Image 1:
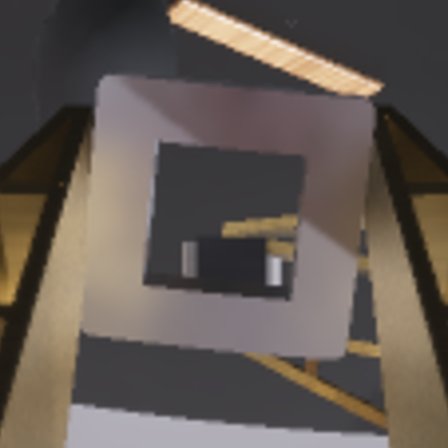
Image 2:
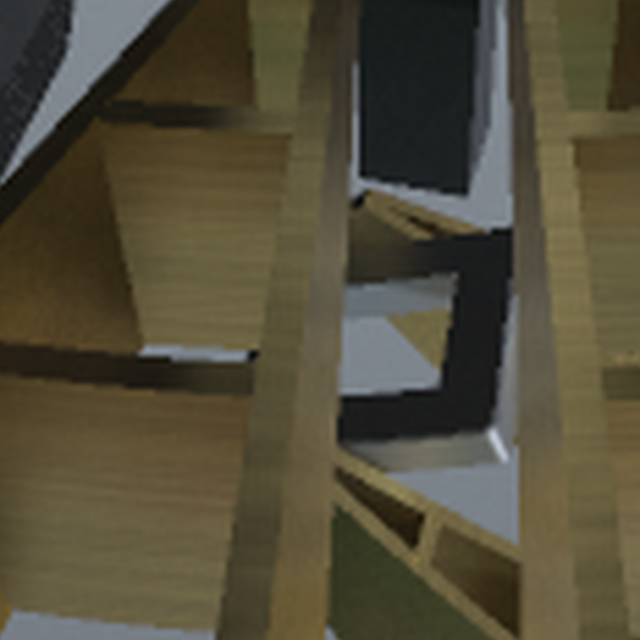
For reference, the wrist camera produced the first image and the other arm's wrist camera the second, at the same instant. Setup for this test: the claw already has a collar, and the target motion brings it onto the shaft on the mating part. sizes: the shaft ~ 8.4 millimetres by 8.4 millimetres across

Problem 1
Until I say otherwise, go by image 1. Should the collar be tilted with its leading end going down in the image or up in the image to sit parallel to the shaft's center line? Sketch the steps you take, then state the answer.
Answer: Leading end at [225, 211]
10 mm back along its center line: [222, 238]
If it were straight, that would be at [224, 197]
The difference has a component of 39.7 px down in the image
At about 11.56 px/mm, that's 39.7 / 11.56 = 3.4 mm
Its tail end leans asin(3.4 / 10) = 20° that way, so its leading end points up in the image
Answer: down
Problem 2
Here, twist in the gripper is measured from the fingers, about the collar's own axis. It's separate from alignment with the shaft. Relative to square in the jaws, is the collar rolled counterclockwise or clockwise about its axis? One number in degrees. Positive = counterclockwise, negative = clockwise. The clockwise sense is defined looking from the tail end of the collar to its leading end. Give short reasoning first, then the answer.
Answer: Across its leading end, its midline runs from [94, 196] to [356, 223]
Square in the fingers, that would run from [94, 209] to [357, 210]
So it's rolled about 6° clockwise
Answer: -6
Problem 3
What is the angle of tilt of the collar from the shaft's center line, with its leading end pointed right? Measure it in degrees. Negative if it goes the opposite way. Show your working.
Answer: Leading end at [225, 211]
10 mm back along its center line: [222, 238]
If it were straight, that would be at [224, 197]
The difference has a component of 2.6 px left
At about 11.83 px/mm, that's 2.6 / 11.83 = 0.2 mm
Its tail end leans asin(0.2 / 10) = 1° that way, so its leading end points right
Answer: +1
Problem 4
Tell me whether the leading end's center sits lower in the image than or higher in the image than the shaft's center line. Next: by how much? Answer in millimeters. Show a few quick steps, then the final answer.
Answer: Leading end at [225, 211], shaft at [231, 270]
Gap along the axis ≈ 24.6 mm
Pushed straight on, it lands at [225, 236]
Its miss has a component of 34.2 px up in the image
Scale that way ≈ 8.34 px/mm
Offset = 34.2 / 8.34 = 4.1 mm
Answer: higher, 4.1 mm
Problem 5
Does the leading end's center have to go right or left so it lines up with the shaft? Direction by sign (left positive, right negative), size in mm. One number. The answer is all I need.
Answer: -0.7
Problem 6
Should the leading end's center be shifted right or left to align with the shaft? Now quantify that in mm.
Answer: right, 0.7 mm
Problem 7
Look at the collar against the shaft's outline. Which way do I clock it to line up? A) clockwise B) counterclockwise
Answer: B
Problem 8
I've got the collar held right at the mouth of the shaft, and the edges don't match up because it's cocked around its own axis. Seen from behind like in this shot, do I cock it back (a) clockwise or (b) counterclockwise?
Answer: b
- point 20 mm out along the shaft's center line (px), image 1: [232, 258]
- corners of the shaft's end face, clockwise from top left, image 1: [196, 235], [267, 235], [267, 305], [195, 305]
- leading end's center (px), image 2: [374, 336]
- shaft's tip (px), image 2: [425, 152]
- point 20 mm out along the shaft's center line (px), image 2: [419, 318]
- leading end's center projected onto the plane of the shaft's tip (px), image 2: [376, 137]
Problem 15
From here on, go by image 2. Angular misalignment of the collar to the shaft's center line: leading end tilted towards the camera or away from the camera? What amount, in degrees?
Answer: away, 4 deg
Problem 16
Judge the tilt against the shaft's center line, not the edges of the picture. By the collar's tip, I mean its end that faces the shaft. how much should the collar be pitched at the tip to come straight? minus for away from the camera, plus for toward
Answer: +4°
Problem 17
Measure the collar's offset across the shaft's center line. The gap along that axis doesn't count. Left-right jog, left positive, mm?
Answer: -3.8 mm
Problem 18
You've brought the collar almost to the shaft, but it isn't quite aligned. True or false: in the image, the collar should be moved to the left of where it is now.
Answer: False
